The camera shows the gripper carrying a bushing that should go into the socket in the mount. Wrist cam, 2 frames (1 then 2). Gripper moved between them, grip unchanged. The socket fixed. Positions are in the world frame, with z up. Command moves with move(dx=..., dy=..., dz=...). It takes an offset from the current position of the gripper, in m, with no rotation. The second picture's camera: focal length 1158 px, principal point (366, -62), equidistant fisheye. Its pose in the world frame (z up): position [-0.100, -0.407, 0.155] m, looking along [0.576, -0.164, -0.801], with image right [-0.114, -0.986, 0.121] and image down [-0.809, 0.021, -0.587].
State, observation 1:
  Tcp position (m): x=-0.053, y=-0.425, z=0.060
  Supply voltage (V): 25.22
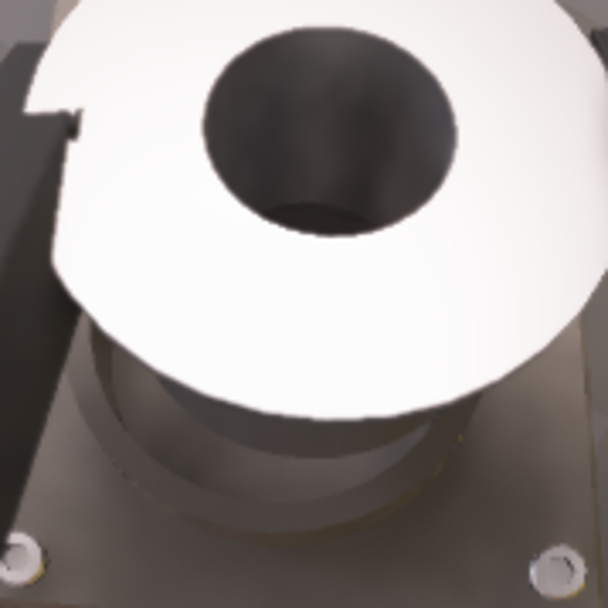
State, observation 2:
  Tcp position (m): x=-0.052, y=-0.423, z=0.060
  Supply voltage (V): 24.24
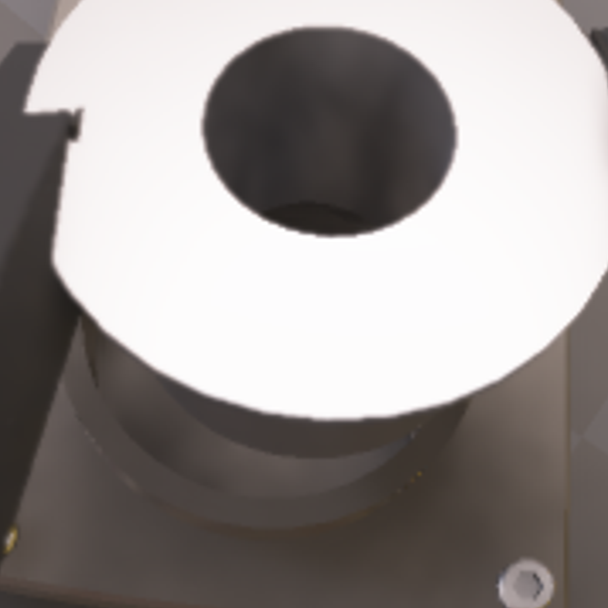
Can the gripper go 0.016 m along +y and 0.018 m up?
move(dx=0.000, dy=0.016, dz=0.018)
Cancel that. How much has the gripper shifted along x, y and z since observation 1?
x=0.001, y=0.002, z=0.000
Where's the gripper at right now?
x=-0.052, y=-0.423, z=0.060
